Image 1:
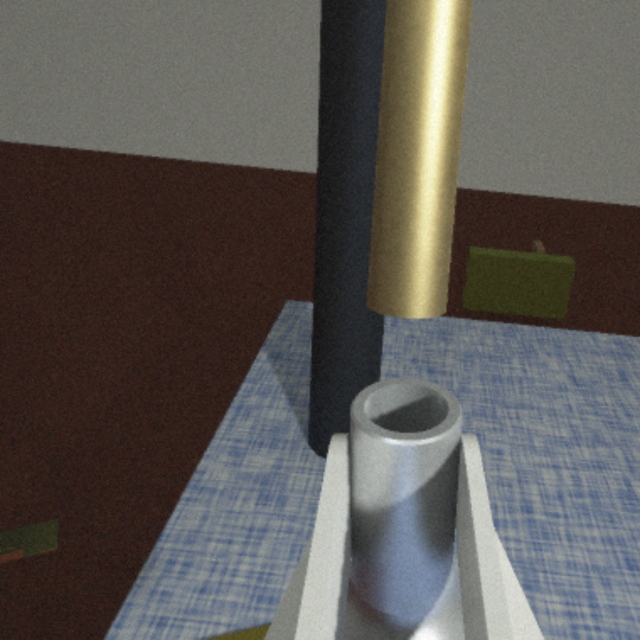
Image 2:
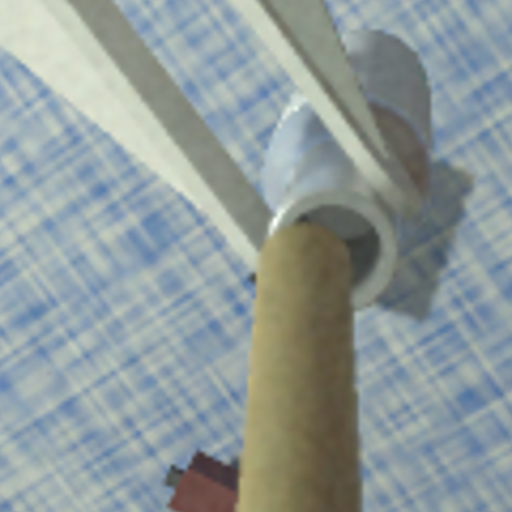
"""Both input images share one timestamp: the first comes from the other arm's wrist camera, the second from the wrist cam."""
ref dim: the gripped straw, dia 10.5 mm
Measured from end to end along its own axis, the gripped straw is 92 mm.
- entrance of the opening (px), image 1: [406, 406]
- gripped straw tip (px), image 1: [406, 307]
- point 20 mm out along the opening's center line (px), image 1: [410, 281]
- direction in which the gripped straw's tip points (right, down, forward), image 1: [-0.07, 0.99, 0.14]
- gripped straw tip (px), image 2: [304, 265]
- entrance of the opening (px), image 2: [332, 253]
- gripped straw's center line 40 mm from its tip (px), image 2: [301, 464]
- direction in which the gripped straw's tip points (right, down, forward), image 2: [0.02, -0.40, 0.92]
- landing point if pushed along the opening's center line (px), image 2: [315, 224]
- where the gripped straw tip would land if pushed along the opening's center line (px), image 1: [403, 423]
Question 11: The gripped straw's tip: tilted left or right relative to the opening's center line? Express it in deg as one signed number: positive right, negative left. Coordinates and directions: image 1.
-3
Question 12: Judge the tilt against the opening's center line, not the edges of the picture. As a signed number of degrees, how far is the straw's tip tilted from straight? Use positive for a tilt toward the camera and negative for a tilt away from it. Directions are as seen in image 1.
+10°
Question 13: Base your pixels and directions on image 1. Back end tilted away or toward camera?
away
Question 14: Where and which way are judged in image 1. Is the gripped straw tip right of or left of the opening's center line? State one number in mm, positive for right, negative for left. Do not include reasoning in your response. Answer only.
0
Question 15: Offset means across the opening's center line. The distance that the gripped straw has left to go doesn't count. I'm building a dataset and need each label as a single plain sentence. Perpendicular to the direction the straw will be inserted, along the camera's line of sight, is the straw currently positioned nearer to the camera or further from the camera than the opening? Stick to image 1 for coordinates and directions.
It is positioned nearer to the camera.
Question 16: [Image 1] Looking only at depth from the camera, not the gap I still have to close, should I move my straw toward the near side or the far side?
Toward the far side.
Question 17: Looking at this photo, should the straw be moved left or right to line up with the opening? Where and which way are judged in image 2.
It should be moved right.
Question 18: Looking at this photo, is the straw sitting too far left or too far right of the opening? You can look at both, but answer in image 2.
It's sitting too far left.
